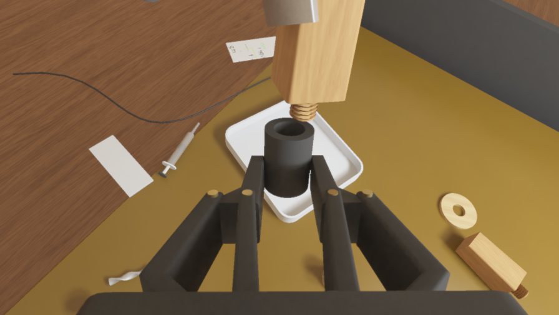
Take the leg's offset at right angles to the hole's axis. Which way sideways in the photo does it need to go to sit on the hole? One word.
left
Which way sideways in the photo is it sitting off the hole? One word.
right
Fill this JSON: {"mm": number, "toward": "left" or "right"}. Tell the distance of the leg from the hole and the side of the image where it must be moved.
{"mm": 6.5, "toward": "left"}
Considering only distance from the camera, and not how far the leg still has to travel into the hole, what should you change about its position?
Move it closer to the camera
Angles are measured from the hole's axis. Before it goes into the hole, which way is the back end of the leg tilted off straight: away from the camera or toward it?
The back end is tilted 5° toward the camera.
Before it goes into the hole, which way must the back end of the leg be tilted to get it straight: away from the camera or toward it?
The back end must be tilted 5° away from the camera.
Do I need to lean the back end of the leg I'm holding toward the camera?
No.
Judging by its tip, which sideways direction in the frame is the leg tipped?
Left
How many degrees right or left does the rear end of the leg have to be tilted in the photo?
3° left.
